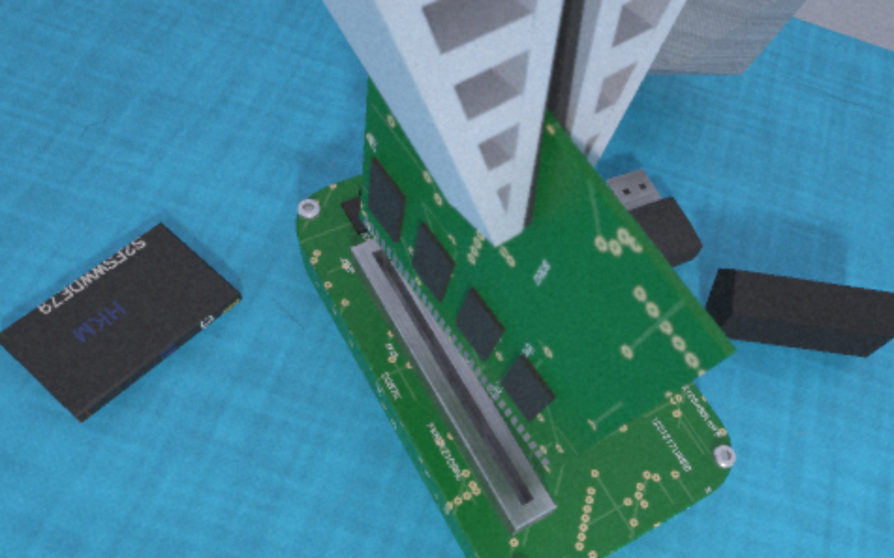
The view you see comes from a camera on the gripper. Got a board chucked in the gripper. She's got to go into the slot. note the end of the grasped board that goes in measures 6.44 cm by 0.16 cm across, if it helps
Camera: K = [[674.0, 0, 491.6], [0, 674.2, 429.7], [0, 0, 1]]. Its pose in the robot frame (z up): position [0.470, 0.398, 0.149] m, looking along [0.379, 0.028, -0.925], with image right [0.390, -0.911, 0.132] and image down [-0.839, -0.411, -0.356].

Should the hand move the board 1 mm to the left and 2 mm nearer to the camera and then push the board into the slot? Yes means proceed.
No. Swing the board's tail end 6 degrees to the left and 5 degrees further from the camera, pivoting on its lower end. Turn it 8 degrees clockwise, as seen from its tail end. Then make that move, and push it straight in.

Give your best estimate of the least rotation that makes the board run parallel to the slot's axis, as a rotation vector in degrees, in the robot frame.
[-7, 3, 0]

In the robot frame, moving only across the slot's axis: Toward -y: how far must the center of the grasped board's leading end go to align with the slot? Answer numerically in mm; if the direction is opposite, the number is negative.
0

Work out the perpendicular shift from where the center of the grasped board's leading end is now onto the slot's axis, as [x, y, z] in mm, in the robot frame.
[-2.1, 0.0, 0.0]
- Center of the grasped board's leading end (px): (455, 342)
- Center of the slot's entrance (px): (448, 369)
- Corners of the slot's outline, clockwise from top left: (371, 252), (382, 248), (534, 499), (522, 506)
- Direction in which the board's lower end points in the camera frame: [-0.22, 0.25, 0.94]
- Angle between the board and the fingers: 16 degrees
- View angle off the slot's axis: 26 degrees
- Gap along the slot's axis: 9 mm
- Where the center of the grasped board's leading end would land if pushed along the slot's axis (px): (452, 361)
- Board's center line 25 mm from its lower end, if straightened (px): (468, 270)
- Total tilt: 8 degrees
